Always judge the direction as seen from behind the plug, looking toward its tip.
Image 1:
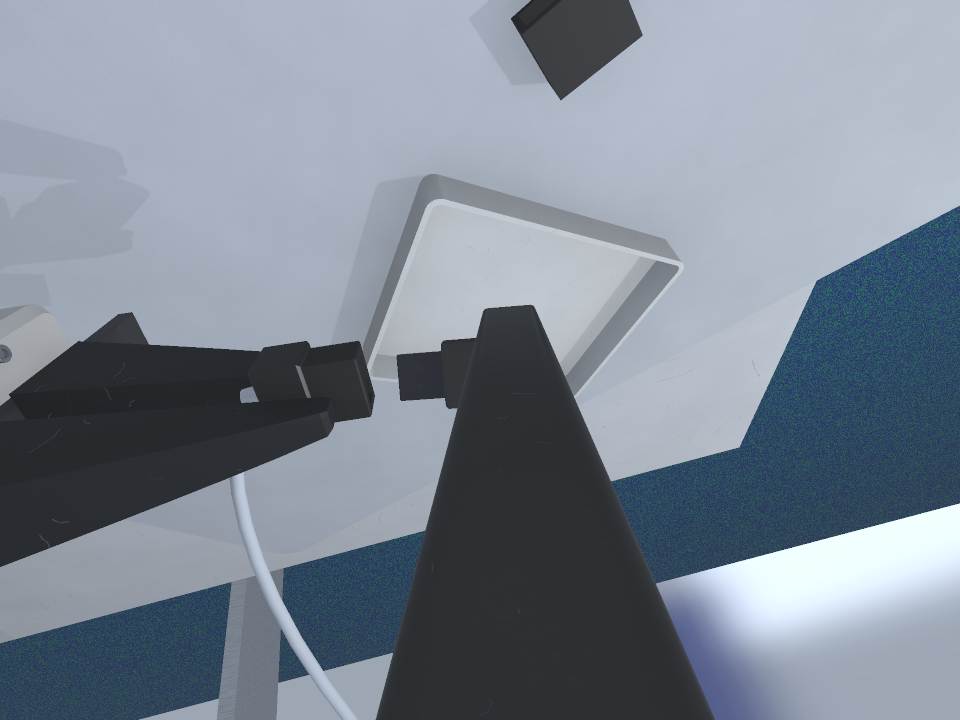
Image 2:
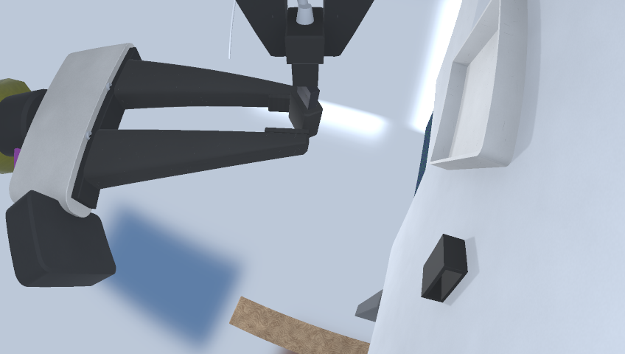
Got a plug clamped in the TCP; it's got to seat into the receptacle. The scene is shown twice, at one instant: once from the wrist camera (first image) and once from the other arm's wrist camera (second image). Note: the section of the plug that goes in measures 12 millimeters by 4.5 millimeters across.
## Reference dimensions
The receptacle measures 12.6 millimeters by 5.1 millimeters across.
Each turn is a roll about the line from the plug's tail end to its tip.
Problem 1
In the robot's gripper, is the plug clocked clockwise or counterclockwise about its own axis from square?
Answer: clockwise
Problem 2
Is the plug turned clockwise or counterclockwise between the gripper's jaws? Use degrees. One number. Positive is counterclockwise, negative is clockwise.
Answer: -27
